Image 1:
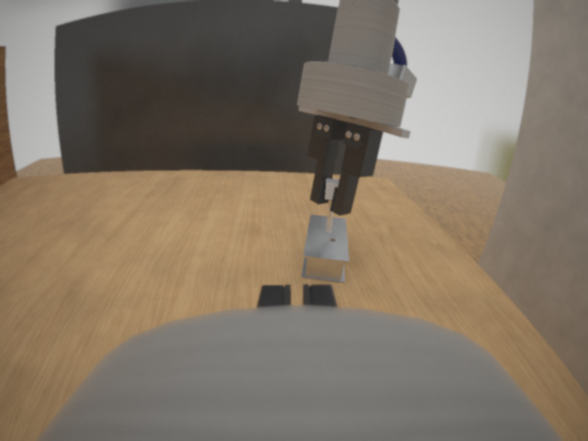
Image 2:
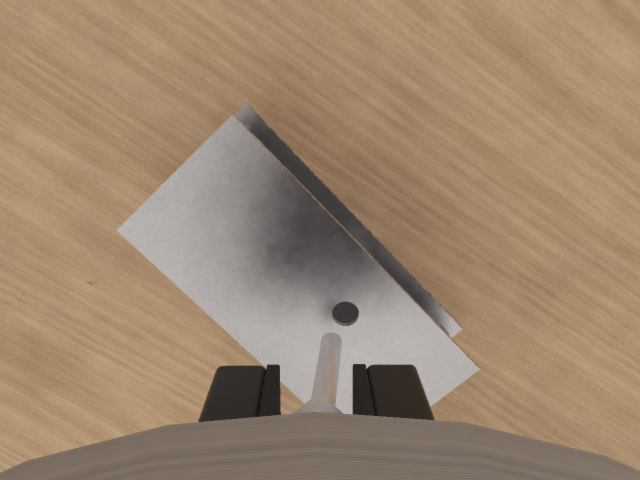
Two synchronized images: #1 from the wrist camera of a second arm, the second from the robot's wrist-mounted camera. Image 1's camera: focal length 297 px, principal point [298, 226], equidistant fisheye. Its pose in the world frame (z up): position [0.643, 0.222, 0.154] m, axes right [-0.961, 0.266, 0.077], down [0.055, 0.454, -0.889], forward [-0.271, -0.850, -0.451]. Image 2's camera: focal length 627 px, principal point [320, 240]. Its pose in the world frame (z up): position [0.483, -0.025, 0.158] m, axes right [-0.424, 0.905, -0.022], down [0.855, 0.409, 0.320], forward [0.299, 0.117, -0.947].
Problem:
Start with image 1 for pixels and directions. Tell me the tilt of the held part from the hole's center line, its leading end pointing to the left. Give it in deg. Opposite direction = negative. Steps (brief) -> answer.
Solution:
Leading end at [328, 232]
30 mm back along its center line: [331, 200]
If it were straight, that would be at [332, 201]
The difference has a component of 1.6 px to the left
At about 1.16 px/mm, that's 1.6 / 1.16 = 1.4 mm
Its tail end leans asin(1.4 / 30) = 3° that way, so its leading end points to the right
=> -3
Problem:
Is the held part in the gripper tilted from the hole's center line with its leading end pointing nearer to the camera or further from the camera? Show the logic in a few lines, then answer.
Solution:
If it were straight, the held part would be seen about 63° from end-on
It's seen about 65° from end-on
Its tail end leans 65 - 63 = 2° further from the camera, so its leading end points nearer to the camera
=> Nearer
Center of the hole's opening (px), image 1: [332, 239]
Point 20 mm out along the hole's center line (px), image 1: [335, 220]
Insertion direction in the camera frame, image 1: [-0.08, 0.89, 0.45]
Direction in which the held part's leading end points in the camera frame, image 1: [-0.04, 0.91, 0.41]
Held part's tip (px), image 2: [331, 341]
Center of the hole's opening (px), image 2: [345, 313]
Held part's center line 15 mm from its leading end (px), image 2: [326, 375]
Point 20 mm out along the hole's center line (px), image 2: [347, 355]
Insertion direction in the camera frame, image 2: [0.02, -0.32, 0.95]
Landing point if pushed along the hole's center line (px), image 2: [331, 326]
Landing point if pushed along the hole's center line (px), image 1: [327, 239]
